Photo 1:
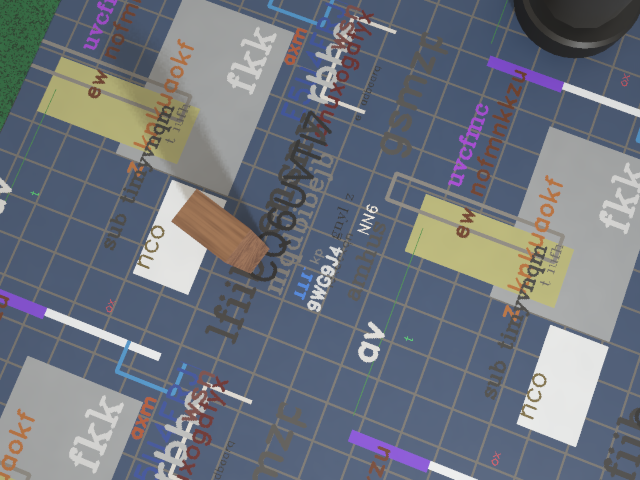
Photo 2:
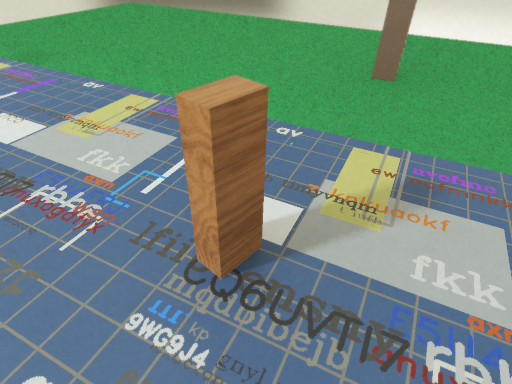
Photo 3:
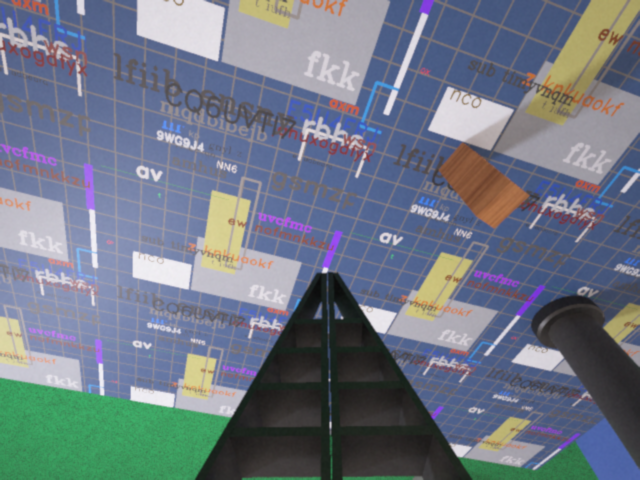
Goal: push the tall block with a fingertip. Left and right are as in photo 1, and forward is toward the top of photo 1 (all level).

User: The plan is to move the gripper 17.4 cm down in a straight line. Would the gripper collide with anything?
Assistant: No.
